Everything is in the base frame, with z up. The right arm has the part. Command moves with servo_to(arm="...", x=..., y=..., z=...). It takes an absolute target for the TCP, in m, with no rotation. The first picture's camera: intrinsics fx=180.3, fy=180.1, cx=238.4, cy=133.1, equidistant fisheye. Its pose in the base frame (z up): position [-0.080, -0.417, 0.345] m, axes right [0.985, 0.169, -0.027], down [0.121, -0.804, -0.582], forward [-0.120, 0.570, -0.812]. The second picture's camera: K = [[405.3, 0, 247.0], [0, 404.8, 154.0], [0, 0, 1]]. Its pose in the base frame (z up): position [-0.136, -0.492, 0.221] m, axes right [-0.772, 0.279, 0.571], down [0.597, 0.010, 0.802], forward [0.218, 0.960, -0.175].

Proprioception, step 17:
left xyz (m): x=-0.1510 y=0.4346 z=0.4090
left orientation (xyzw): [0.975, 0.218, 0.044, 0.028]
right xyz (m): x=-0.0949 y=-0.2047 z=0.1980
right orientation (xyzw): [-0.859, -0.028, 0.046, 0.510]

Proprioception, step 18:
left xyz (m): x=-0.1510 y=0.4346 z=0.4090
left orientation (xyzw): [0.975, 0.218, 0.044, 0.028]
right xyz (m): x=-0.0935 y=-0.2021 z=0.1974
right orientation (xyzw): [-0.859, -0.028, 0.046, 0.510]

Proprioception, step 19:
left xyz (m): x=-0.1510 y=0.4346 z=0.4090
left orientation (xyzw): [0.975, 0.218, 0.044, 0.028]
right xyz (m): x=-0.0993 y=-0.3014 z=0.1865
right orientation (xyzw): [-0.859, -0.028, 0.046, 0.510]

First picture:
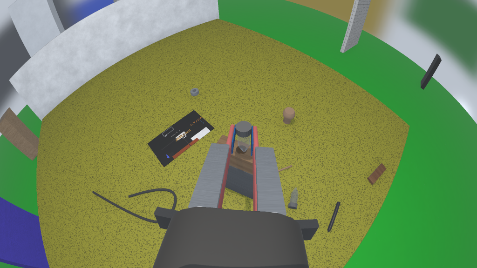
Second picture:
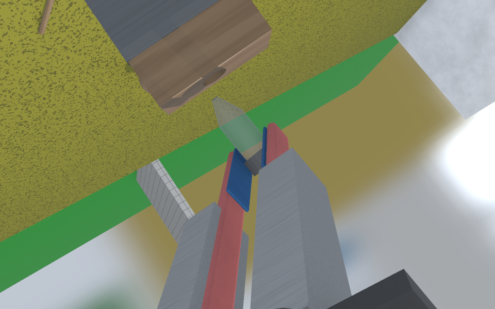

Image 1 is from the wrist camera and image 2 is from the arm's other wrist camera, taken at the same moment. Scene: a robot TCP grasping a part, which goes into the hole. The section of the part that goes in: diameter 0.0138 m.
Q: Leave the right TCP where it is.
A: servo_to(arm="right", x=-0.0993, y=-0.3014, z=0.1865)
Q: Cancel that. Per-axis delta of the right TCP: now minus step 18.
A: x=-0.0058 y=-0.0993 z=-0.0109
